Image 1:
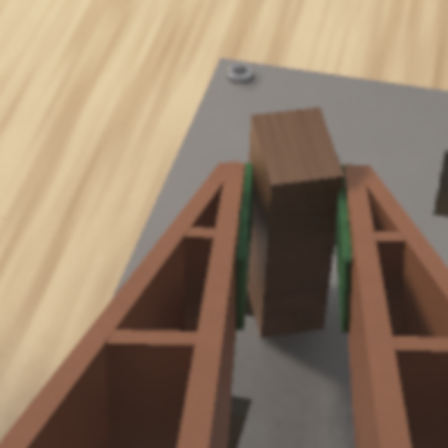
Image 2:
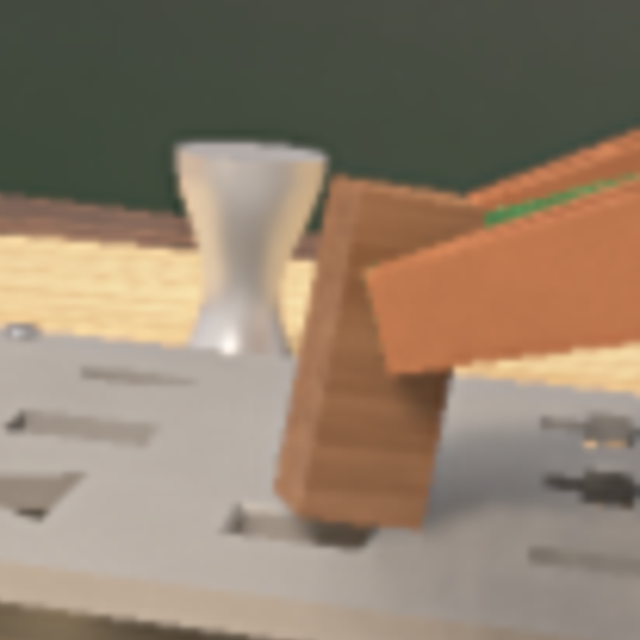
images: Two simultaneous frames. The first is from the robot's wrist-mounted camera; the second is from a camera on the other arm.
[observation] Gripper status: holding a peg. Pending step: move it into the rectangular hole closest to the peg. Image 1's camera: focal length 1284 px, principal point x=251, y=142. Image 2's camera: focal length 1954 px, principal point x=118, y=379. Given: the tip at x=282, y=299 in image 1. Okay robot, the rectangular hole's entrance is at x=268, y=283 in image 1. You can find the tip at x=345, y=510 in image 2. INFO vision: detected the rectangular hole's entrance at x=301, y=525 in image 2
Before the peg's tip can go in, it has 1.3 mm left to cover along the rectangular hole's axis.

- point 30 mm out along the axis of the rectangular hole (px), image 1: x=271, y=140
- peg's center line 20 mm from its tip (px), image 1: x=290, y=216
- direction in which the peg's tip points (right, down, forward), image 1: [-0.04, 0.70, 0.71]
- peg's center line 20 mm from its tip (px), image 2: x=380, y=332
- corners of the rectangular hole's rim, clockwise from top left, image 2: x=245, y=503, x=373, y=519, x=361, y=548, x=226, y=531
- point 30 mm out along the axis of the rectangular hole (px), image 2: x=323, y=251
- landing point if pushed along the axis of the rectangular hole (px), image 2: x=344, y=521
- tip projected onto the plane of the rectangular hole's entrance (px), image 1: x=282, y=304

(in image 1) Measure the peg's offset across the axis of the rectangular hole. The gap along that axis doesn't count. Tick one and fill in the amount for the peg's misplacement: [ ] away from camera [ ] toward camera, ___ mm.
Toward camera, 4.8 mm

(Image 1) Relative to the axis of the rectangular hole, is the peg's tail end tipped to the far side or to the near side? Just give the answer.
near side

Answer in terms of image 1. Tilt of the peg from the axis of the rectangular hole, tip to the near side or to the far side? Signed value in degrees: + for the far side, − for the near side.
+6

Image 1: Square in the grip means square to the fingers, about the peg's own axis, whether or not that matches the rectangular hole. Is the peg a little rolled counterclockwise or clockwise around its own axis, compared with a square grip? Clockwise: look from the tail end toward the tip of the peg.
counterclockwise

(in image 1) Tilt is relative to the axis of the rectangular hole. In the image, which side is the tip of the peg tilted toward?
Left

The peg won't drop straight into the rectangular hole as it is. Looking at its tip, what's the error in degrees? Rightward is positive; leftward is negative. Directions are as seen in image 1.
-2°

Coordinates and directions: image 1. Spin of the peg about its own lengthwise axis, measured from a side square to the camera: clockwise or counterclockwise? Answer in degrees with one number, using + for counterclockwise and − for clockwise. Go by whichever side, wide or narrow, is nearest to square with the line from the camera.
+17

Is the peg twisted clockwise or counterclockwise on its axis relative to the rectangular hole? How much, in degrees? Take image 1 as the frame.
counterclockwise, 25°

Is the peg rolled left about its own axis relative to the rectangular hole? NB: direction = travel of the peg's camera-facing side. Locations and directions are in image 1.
no

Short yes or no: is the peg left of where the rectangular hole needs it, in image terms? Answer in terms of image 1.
No

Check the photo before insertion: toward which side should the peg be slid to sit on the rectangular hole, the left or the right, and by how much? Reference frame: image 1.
The left, 2.3 mm
